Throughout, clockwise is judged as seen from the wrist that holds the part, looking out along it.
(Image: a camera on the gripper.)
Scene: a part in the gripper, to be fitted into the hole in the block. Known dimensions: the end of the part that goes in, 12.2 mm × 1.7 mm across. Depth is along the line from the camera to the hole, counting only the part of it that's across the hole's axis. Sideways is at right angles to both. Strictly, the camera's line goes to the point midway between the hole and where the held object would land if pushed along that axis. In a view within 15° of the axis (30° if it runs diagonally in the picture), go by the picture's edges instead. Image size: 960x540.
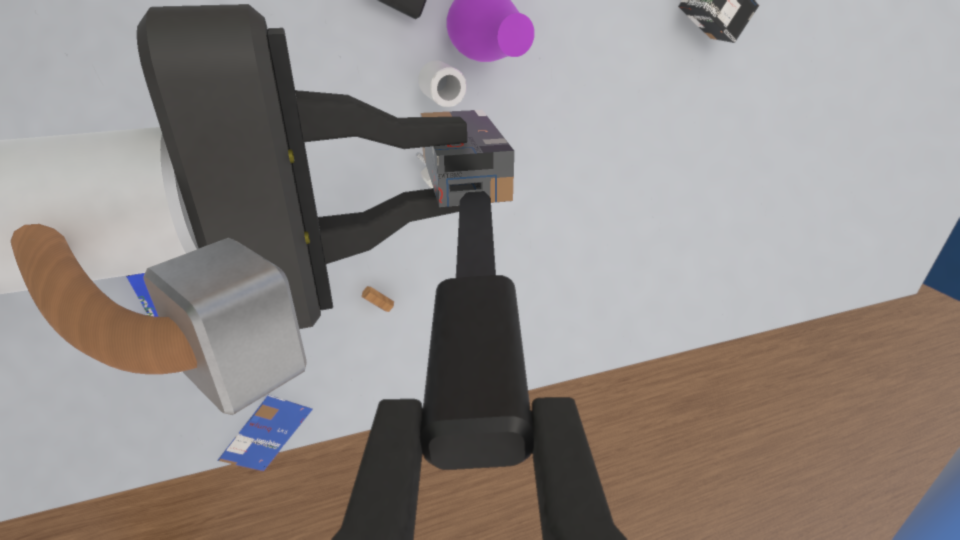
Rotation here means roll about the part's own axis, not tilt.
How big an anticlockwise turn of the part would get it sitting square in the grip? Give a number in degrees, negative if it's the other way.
-4
